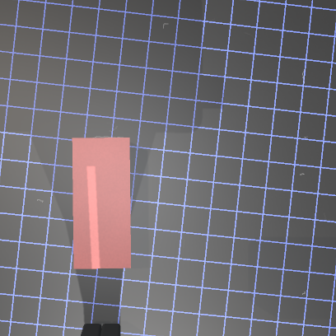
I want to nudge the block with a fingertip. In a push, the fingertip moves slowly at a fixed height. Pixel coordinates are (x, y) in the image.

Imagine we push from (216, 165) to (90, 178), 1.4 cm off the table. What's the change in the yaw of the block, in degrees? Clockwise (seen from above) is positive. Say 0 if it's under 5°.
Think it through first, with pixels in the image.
In the image, it goes mostly left.
The center of mass is at (103, 201).
The push's line passes above the center of mass.
Pushing left, above the center of mass, turns it counterclockwise.
Answer: -41
